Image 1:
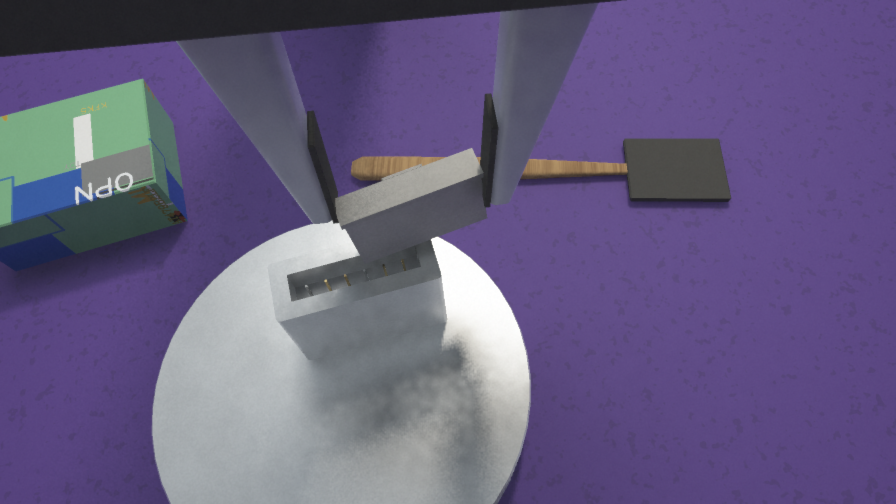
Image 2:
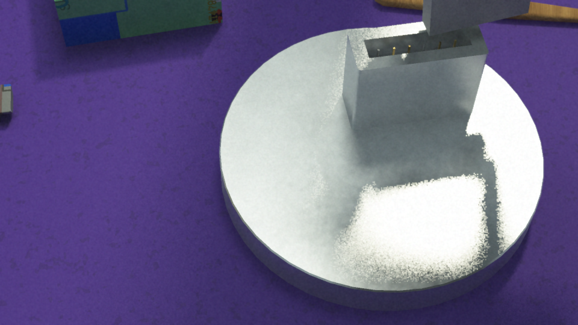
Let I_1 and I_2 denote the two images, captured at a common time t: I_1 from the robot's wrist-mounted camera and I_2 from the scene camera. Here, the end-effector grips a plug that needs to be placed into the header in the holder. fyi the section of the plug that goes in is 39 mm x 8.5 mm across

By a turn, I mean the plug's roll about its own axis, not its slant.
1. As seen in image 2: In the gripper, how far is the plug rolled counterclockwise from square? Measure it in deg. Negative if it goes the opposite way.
12.5

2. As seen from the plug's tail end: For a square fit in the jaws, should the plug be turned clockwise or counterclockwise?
Clockwise

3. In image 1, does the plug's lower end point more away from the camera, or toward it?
Away
